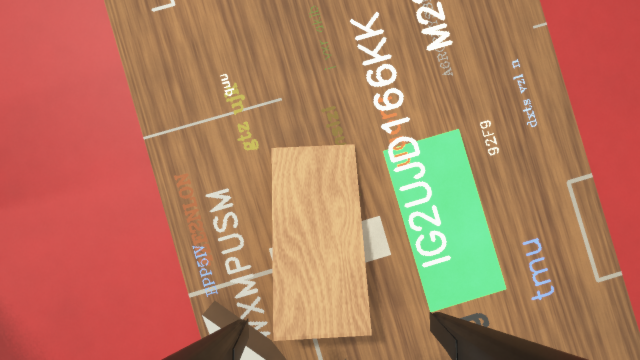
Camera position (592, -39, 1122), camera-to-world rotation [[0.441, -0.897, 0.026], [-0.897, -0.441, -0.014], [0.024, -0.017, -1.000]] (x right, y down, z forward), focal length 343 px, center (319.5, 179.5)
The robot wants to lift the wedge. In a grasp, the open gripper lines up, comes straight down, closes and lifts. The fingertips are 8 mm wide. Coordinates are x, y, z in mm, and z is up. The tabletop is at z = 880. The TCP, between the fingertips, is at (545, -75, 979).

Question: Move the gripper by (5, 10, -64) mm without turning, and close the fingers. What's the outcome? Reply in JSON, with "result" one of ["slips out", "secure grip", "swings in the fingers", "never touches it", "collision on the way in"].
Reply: {"result": "never touches it"}
